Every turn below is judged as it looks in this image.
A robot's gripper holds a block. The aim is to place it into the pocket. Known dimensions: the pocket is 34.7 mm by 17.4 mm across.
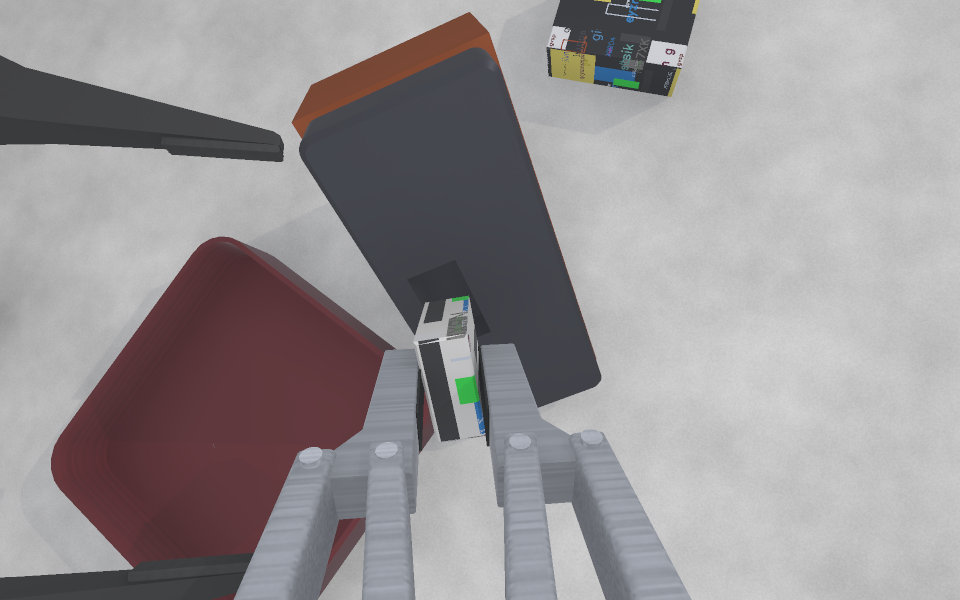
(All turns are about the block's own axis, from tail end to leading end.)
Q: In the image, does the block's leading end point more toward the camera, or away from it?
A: Away
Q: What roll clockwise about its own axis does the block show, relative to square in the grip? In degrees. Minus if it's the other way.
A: -8
